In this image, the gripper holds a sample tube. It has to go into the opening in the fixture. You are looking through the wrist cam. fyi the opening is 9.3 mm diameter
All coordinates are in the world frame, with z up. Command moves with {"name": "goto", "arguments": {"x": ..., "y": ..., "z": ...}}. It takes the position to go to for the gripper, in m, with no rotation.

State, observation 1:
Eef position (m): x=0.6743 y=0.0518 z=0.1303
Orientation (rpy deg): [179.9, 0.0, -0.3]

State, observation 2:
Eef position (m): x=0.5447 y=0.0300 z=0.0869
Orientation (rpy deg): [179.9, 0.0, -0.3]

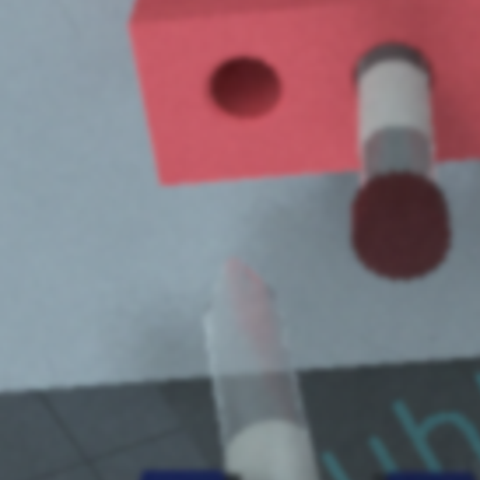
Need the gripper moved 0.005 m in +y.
{"name": "goto", "arguments": {"x": 0.5447, "y": 0.0350, "z": 0.0869}}
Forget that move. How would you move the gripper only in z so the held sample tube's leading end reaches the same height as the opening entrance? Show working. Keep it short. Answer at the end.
Now at x=0.5447 y=0.0300 z=0.0869
Move by x=0.0000 y=0.0000 z=-0.0190
x: 0.5447 + 0.0000 = 0.5447
y: 0.0300 + 0.0000 = 0.0300
z: 0.0869 - 0.0190 = 0.0679
Answer: {"name": "goto", "arguments": {"x": 0.5447, "y": 0.0300, "z": 0.0679}}
